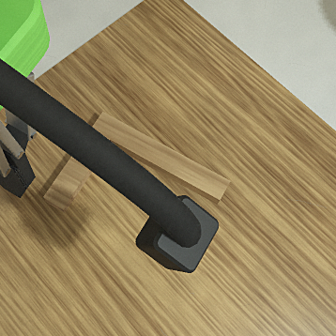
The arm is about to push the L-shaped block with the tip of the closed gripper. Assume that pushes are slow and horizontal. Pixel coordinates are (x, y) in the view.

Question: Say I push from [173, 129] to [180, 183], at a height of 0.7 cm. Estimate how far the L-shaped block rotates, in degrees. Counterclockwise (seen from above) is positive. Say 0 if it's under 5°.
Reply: -25
